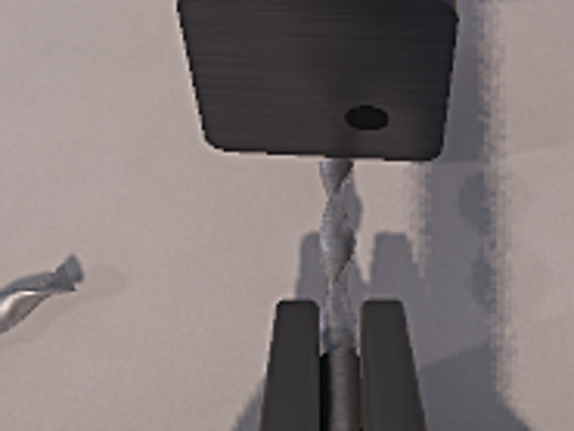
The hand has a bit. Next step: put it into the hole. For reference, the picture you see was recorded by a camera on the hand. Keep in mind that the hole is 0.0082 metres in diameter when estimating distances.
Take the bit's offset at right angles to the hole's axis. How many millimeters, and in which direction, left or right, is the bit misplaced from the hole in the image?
5.0 mm, left
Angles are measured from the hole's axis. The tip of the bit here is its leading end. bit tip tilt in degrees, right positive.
-5
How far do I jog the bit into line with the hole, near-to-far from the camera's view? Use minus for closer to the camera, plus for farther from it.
-1.6 mm
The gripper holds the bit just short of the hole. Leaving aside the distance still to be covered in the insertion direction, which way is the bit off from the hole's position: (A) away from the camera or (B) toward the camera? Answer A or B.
A
